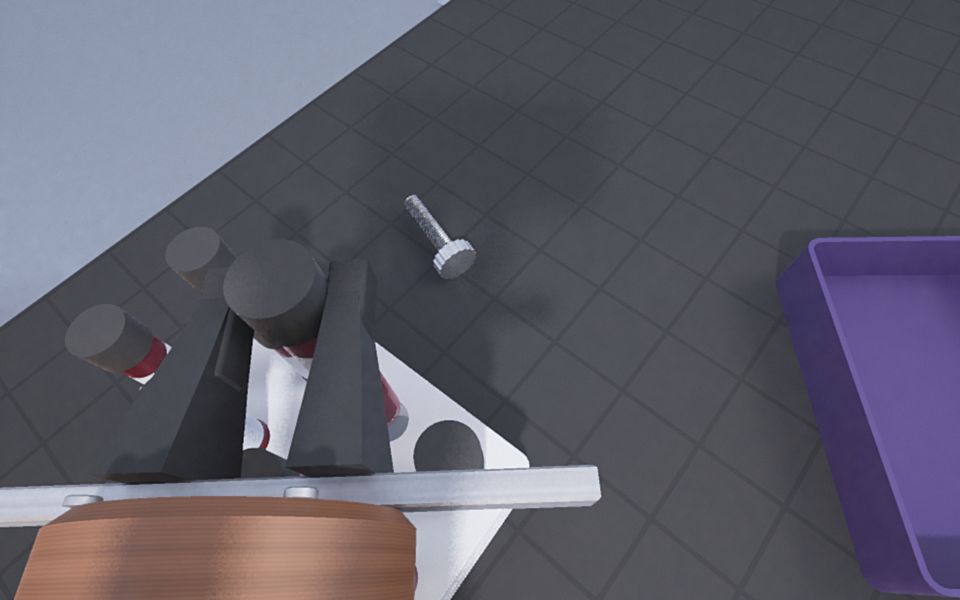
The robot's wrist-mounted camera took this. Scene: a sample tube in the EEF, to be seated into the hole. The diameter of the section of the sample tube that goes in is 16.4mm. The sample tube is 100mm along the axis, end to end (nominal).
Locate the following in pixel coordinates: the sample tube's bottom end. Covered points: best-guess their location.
[380, 409]
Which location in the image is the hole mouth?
[387, 420]
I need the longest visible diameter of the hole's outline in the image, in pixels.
45 px
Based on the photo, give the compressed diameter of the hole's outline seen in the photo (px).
40 px
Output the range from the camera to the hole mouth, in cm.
21.1 cm
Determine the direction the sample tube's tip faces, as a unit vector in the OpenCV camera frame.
[0.06, 0.48, 0.88]
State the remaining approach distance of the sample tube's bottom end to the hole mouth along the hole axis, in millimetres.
11.2 mm
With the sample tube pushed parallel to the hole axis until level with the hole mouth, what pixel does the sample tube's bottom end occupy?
[386, 417]
